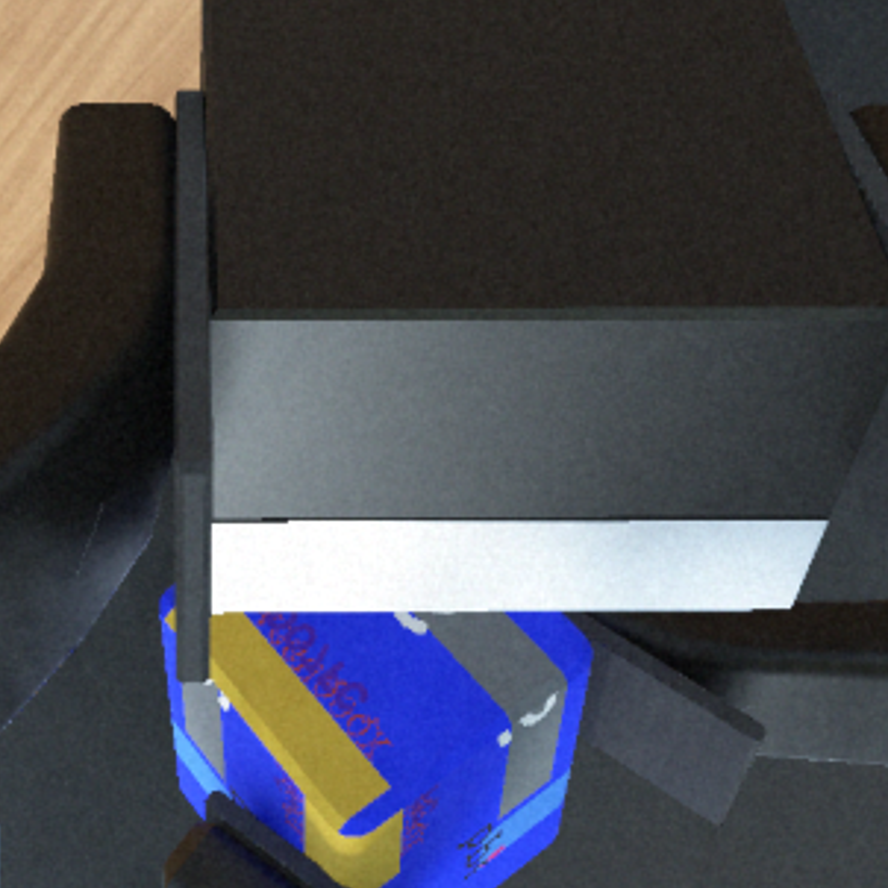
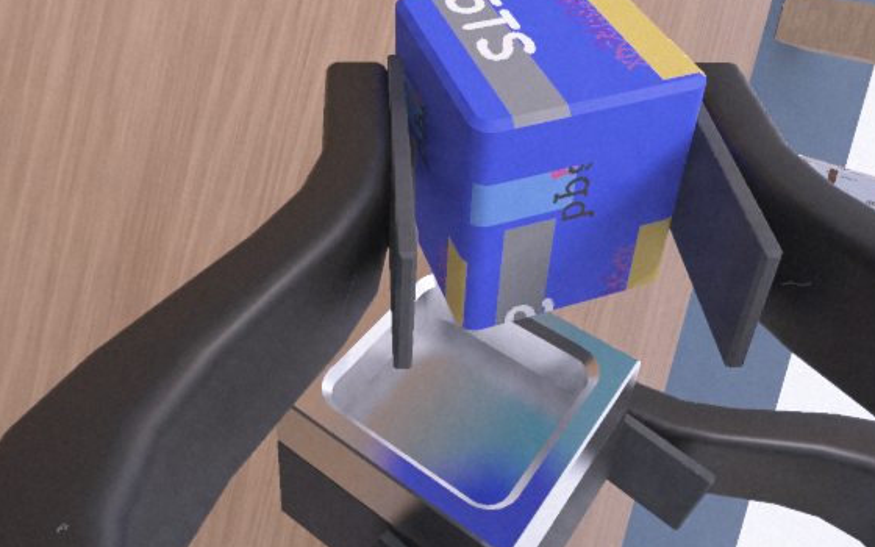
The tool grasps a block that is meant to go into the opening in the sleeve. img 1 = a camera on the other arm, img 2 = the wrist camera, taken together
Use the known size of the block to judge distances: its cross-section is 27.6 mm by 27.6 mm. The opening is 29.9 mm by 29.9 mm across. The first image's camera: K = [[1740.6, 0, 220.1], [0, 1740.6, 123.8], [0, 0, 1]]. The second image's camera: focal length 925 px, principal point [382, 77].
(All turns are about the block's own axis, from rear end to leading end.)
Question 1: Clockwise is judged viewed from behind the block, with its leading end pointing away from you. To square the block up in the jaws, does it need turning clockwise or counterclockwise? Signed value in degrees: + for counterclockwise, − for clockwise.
-17

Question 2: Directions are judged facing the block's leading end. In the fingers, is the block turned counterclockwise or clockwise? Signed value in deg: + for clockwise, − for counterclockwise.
17
